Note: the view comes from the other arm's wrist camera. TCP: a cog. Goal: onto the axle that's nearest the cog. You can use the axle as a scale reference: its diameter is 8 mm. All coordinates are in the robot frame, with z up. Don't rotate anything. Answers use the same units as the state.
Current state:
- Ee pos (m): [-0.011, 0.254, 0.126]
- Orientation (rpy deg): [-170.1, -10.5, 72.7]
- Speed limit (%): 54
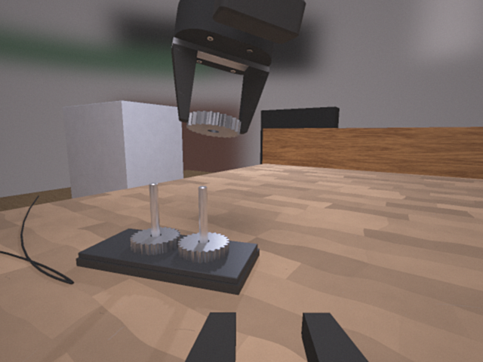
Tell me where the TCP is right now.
[-0.011, 0.254, 0.126]
